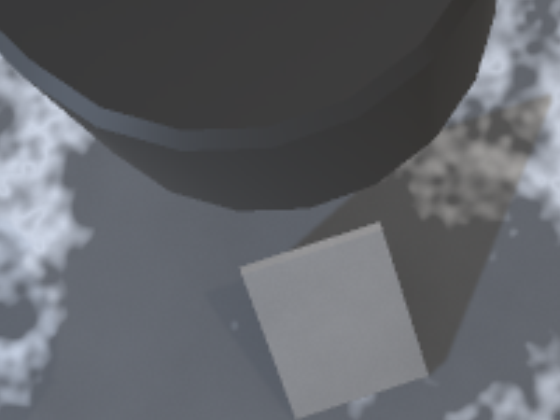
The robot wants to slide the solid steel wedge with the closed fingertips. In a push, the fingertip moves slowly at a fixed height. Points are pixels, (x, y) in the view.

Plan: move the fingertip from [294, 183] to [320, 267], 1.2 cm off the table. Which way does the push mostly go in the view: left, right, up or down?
down

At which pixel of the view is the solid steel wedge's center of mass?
[332, 305]

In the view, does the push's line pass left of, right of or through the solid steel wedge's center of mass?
Through it

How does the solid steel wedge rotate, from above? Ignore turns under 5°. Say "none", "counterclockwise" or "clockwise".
none
